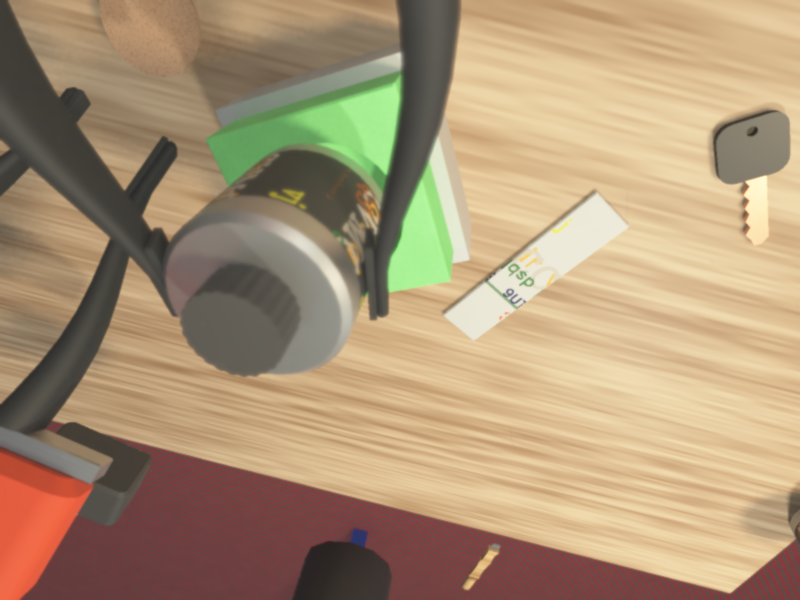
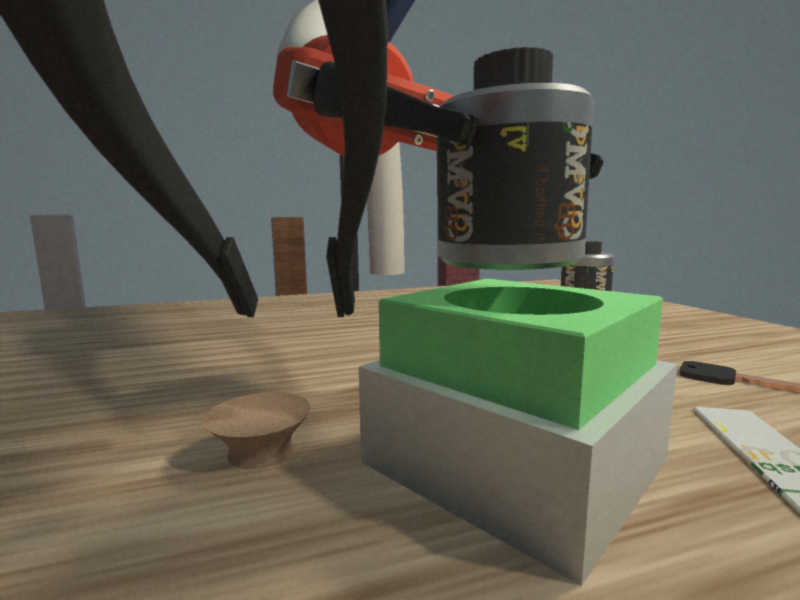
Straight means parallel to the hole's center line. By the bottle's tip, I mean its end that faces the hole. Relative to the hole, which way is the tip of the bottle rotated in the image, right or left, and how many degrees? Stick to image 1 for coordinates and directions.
Right, 2 degrees
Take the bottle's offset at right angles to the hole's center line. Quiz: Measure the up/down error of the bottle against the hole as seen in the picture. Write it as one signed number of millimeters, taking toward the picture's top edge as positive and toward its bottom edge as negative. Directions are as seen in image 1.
+6.0 mm
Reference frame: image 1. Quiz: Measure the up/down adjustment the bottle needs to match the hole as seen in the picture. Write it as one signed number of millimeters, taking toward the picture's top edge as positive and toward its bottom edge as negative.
-6.0 mm
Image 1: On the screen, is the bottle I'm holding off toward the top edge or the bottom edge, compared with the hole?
top
